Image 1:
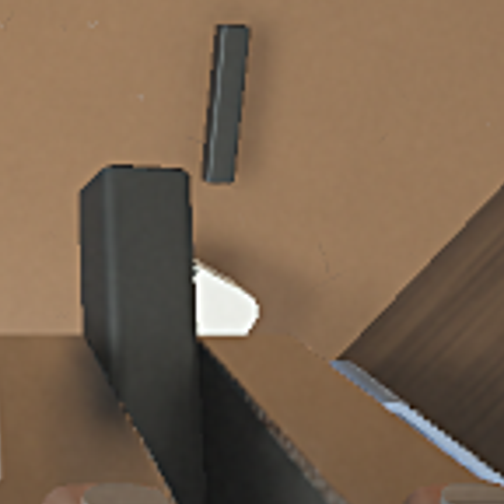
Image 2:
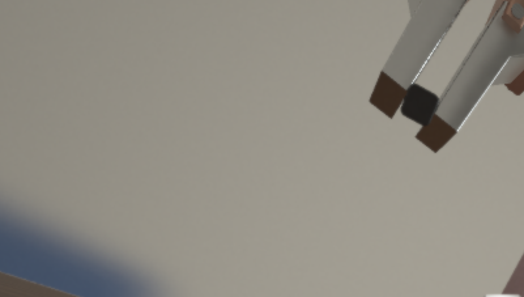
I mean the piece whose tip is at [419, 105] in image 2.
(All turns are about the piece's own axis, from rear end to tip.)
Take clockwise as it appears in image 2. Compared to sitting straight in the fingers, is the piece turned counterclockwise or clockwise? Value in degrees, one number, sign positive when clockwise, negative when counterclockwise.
-10
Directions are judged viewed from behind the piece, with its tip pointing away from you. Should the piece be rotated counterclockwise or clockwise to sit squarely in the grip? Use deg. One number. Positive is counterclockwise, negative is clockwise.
10
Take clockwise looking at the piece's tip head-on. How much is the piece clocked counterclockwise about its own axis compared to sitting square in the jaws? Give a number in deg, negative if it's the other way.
10
